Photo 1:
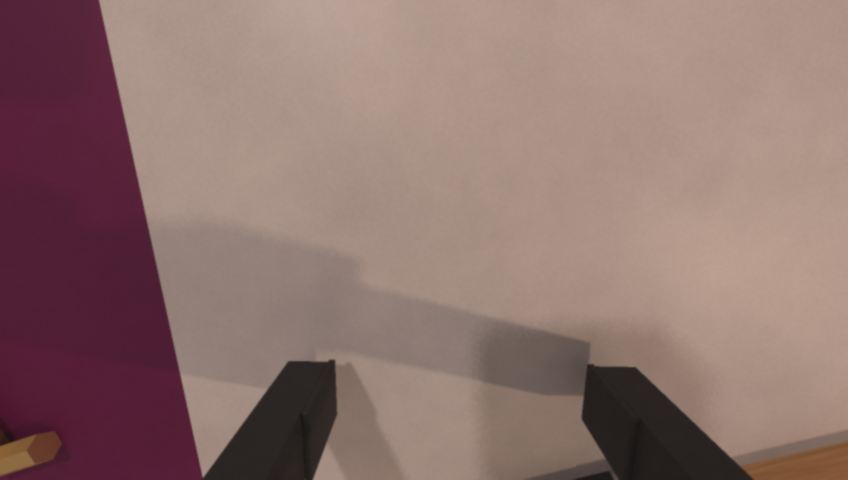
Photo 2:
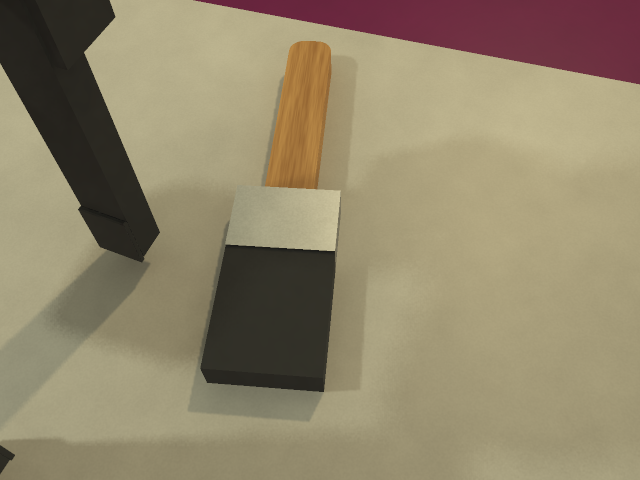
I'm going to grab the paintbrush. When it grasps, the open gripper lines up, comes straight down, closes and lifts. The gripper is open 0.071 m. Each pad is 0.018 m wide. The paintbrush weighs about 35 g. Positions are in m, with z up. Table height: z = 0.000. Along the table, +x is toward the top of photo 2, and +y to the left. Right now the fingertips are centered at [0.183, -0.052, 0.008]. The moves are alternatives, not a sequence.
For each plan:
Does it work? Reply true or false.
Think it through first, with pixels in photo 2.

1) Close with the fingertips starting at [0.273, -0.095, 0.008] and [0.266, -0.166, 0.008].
Open fingertips: [217, 132] and [396, 140]
Their height above the table: 0.008 m
Way in: clear.
The fingers overlap it by 0.004 m from their tips.
Width at the pads: 0.017 m
Once gripped, the pads press on it head-on.
Weight: about 35 g
Center of mass: [288, 210], 0.035 m horizontally from the middle of where it's gripped
The pads can hold that.
Answer: true

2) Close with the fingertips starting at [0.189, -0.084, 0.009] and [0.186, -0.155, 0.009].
Open fingertips: [159, 322] and [377, 328]
Their height above the table: 0.009 m
Way in: clear.
The fingers overlap it by 0.003 m from their tips.
Width at the pads: 0.038 m
Once gripped, the pads press on it head-on.
Weight: about 35 g
Center of mass: [288, 210], 0.048 m horizontally from the middle of where it's gripped
The pads can hold that.
Answer: true

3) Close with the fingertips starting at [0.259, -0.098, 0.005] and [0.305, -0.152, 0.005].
Open fingertips: [223, 164] and [358, 78]
Their height above the table: 0.005 m
Way in: clear.
The fingers overlap it by 0.007 m from their tips.
Width at the pads: 0.035 m
Once gripped, the pads press on it head-on.
Weight: about 35 g
Center of mass: [288, 210], 0.050 m horizontally from the middle of where it's gripped
The pads can hold that.
Answer: true

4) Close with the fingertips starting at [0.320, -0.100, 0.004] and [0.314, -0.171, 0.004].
Open fingertips: [238, 60] and [399, 66]
Their height above the table: 0.004 m
Way in: clear.
The fingers overlap it by 0.008 m from their tips.
Width at the pads: 0.017 m
Once gripped, the pads press on it head-on.
Weight: about 35 g
Center of mass: [288, 210], 0.081 m horizontally from the middle of where it's gripped
The pads can hold that.
Answer: true

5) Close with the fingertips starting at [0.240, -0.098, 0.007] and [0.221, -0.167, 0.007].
Open fingertips: [218, 200] and [406, 241]
Their height above the table: 0.007 m
Way in: clear.
The fingers overlap it by 0.006 m from their tips.
Width at the pads: 0.040 m
Once gripped, the pads press on it about 5° from head-on.
Weight: about 35 g
Center of mass: [288, 210], 0.001 m horizontally from the middle of where it's gripped
The pads can hold that.
Answer: true

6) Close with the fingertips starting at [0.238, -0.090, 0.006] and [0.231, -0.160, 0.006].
Open fingertips: [195, 206] and [386, 219]
Their height above the table: 0.006 m
Way in: clear.
The fingers overlap it by 0.007 m from their tips.
Width at the pads: 0.037 m
Once gripped, the pads press on it head-on.
Weight: about 35 g
Center of mass: [288, 210], 0.001 m horizontally from the middle of where it's gripped
The pads can hold that.
Answer: true
